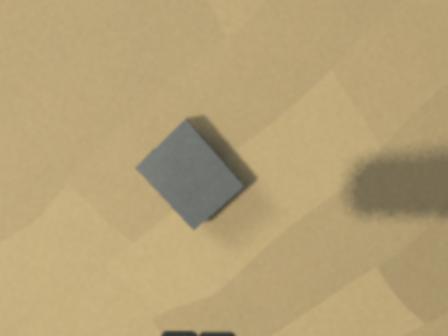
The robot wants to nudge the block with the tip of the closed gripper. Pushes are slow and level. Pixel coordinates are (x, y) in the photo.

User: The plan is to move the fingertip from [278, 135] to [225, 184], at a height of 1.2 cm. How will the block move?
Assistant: It slides, and turns clockwise by about 35° (seen from above).
